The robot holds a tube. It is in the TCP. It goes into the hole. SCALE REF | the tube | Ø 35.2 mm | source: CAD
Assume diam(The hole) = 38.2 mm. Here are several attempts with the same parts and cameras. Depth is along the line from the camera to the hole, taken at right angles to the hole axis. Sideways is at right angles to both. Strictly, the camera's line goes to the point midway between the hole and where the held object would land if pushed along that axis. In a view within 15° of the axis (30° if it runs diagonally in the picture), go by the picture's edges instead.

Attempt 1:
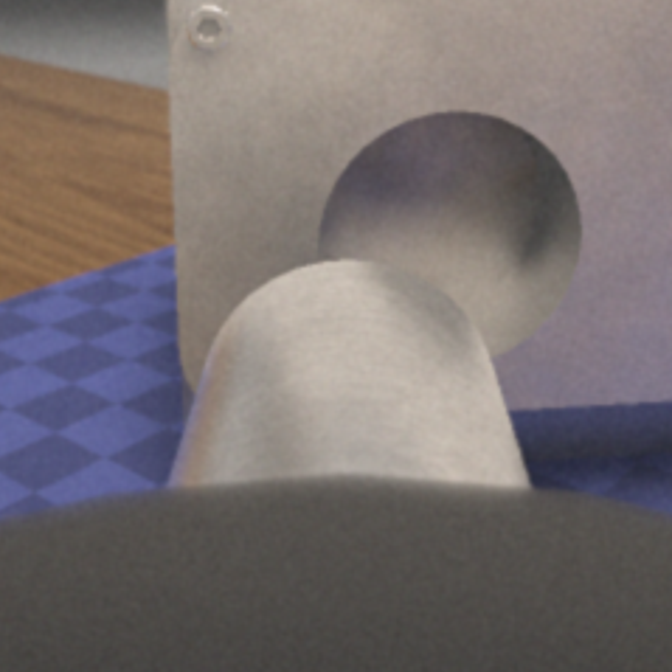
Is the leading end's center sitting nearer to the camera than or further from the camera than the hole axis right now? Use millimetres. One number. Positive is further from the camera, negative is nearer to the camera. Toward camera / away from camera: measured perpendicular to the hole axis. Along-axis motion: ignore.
2.4

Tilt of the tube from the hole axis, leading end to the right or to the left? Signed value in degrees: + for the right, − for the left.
6
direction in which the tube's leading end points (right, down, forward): [0.00, -0.22, 0.97]
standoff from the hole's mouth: 25.8 mm

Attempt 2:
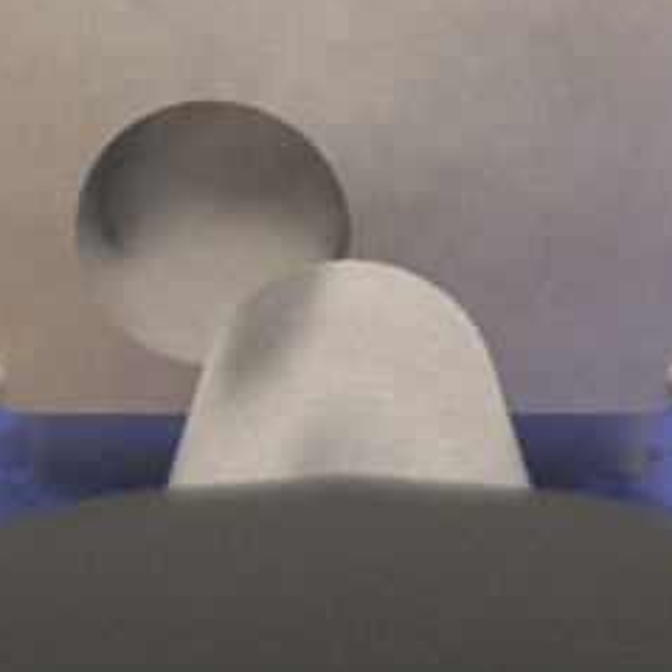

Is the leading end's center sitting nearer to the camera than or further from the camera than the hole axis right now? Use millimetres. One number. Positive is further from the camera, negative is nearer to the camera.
9.5

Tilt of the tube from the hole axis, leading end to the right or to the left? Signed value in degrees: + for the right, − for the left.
0
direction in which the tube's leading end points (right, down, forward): [0.00, -0.22, 0.97]
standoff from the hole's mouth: 24.0 mm

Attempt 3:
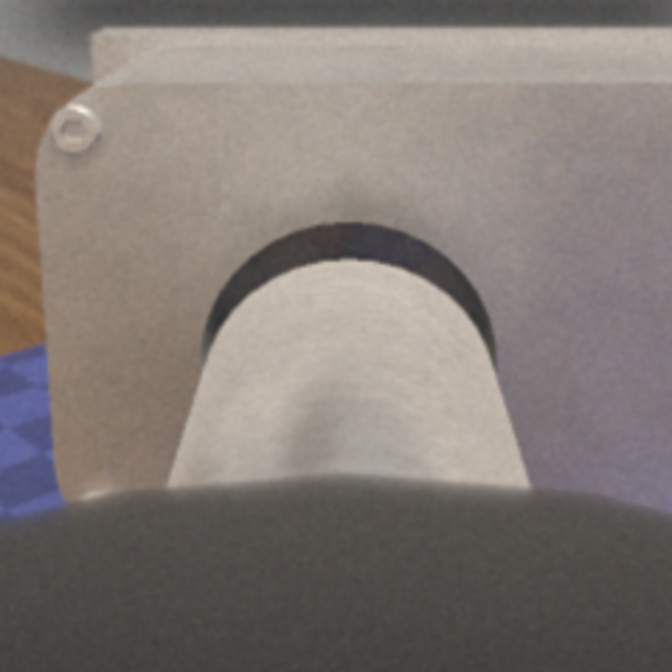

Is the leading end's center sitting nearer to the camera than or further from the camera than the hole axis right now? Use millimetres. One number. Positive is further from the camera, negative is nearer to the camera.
0.0

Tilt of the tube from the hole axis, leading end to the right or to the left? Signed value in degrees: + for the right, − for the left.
0
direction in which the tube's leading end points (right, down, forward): [0.00, -0.22, 0.97]
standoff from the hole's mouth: 10.6 mm

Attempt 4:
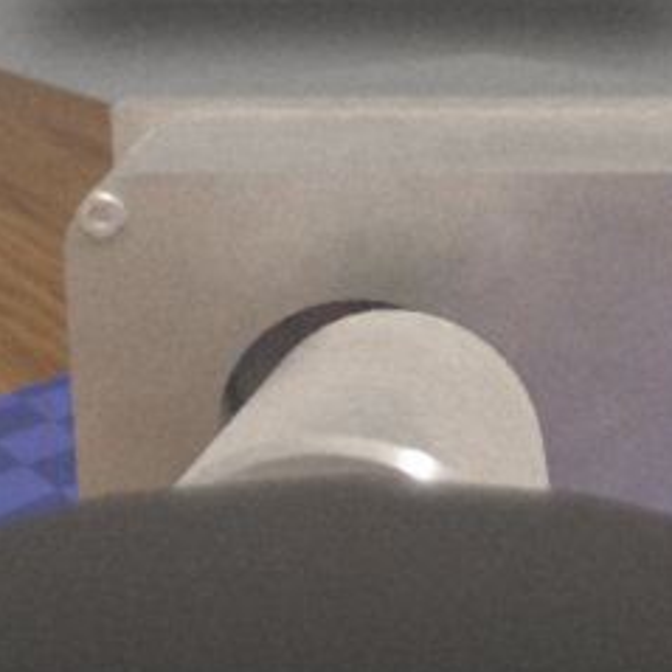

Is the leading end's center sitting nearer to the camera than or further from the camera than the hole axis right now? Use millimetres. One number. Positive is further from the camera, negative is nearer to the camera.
-5.7

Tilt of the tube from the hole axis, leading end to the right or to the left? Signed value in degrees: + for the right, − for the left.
7
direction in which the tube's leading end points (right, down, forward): [0.13, -0.04, 0.99]
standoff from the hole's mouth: 18.0 mm
